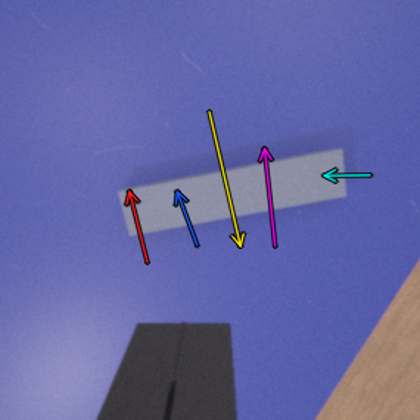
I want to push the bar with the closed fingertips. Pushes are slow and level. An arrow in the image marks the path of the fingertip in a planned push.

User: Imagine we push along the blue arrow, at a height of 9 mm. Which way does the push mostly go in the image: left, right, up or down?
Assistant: up

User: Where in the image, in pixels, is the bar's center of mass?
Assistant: (232, 192)

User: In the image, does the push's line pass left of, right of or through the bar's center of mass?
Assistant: Left of it

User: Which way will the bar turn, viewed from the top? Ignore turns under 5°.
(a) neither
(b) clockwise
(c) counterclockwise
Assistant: b
